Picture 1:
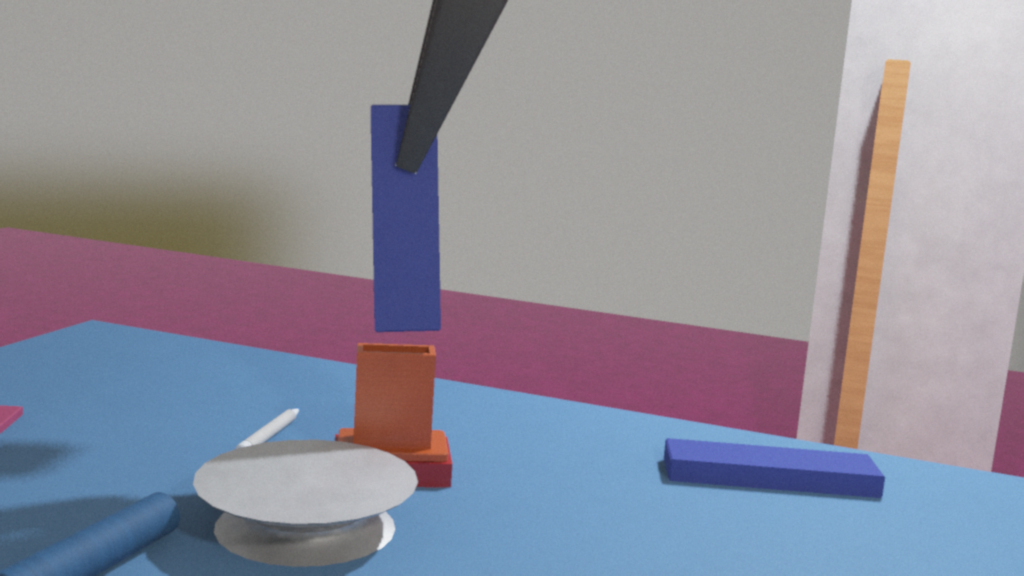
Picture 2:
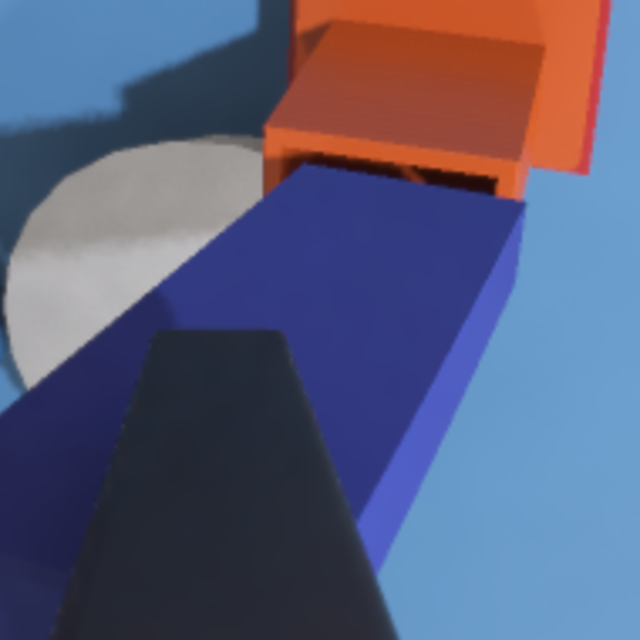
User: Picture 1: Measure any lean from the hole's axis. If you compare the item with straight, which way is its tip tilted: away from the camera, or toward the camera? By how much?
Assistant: Toward the camera, 11 degrees
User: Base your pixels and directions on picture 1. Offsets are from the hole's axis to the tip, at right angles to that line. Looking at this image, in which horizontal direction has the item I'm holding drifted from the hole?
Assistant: To the right.
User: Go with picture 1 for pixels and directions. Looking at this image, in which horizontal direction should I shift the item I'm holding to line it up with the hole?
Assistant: To the left.
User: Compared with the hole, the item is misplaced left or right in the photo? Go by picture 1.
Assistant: Right
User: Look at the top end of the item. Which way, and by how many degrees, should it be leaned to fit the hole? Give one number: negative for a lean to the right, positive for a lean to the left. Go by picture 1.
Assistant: -4°
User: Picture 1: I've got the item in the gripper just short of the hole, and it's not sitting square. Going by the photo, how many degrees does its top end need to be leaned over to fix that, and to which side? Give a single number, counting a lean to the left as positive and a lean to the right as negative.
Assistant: -4°
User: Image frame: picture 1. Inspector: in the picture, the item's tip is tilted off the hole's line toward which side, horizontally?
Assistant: Right
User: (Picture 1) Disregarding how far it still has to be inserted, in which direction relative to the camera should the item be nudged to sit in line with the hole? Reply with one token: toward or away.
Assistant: toward
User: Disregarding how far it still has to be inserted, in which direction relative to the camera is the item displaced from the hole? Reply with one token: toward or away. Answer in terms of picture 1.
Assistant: away
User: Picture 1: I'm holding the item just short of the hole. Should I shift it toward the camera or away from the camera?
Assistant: I should shift it toward the camera.
